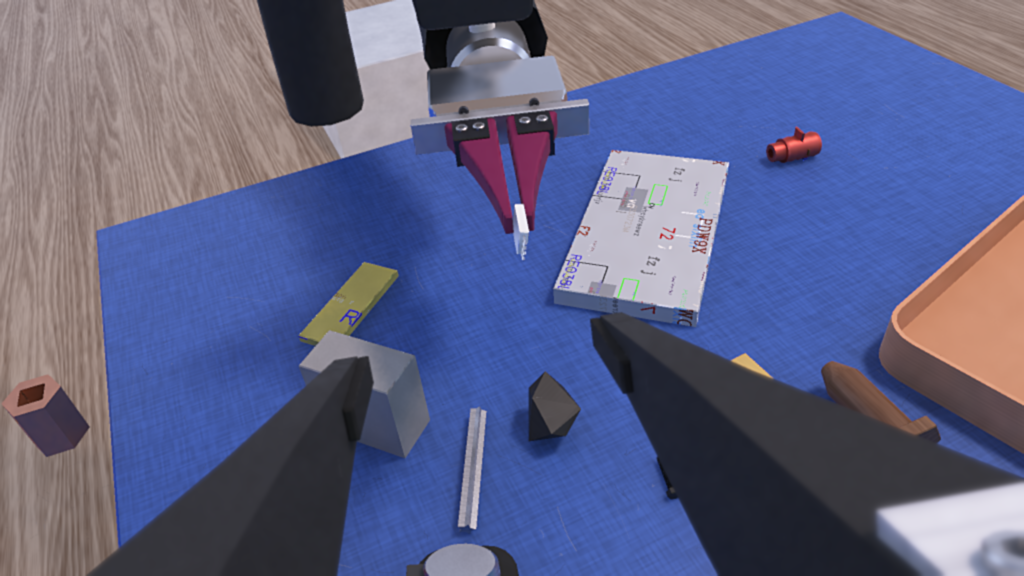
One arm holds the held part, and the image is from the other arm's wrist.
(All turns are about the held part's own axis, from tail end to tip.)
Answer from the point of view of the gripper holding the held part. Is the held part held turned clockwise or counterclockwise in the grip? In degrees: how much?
Counterclockwise, 10°
